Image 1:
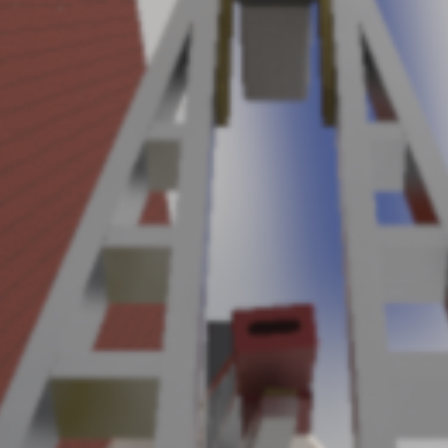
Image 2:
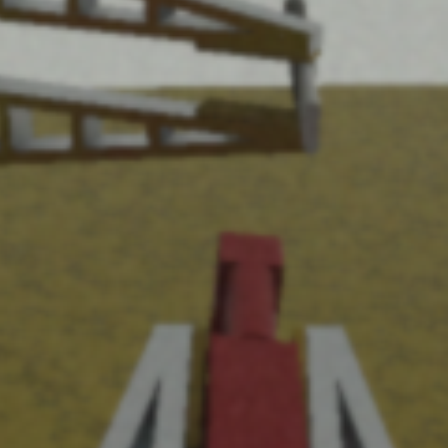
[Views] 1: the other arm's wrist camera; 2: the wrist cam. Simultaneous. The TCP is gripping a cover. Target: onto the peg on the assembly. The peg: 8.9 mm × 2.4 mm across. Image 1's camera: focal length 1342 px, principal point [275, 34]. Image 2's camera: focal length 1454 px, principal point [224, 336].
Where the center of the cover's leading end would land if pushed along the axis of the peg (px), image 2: [240, 130]
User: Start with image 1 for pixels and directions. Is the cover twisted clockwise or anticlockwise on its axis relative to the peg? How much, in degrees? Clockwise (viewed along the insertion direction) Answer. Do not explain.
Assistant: Clockwise, 5 degrees
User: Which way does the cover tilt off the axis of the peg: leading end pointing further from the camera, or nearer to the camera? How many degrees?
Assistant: 0 degrees
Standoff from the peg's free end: 59 mm
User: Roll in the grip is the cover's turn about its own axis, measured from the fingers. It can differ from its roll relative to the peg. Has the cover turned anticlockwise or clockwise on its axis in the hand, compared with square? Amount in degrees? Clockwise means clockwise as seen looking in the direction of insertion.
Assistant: Clockwise, 5 degrees
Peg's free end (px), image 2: [312, 129]
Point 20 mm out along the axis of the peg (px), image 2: [319, 173]
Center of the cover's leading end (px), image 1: [274, 327]
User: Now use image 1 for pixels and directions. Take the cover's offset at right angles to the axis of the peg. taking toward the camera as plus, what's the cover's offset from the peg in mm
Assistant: +11 mm
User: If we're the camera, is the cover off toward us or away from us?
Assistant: toward us
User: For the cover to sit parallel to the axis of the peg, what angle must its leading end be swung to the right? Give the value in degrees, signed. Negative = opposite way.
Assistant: 0
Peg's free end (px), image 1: [275, 93]
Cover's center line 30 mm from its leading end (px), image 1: [274, 382]
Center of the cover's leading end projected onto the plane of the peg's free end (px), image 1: [273, 171]
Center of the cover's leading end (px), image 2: [244, 285]
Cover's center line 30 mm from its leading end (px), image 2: [248, 406]
